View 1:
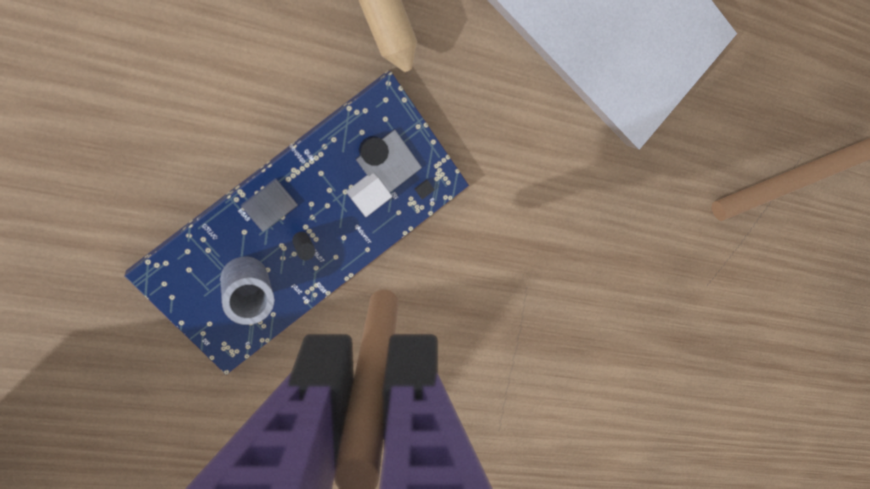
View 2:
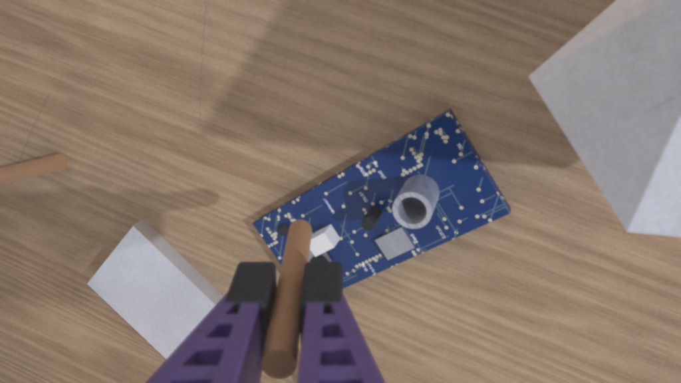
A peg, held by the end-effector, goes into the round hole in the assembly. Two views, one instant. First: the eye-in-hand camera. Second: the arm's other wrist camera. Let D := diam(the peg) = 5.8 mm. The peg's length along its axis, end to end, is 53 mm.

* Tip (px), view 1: (384, 302)
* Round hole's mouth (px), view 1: (248, 301)
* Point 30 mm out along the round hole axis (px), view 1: (259, 367)
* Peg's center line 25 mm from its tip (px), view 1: (374, 366)
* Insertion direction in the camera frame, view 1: [-0.30, -0.31, 0.90]
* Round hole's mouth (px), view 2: (411, 210)
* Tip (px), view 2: (300, 230)
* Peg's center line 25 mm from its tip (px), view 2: (292, 279)
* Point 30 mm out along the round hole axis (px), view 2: (386, 265)
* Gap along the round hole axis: 14.7 mm
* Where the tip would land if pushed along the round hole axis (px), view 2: (319, 207)
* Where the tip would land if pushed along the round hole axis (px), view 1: (368, 277)
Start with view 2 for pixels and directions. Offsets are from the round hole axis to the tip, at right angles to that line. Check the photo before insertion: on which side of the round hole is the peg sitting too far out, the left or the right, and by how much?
The left, 25.6 mm
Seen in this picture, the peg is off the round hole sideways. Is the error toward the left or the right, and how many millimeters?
Toward the left, 25.6 mm
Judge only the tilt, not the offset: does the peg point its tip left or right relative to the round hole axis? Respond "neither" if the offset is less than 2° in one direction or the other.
Left
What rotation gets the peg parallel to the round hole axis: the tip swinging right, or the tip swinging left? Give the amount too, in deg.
17° right
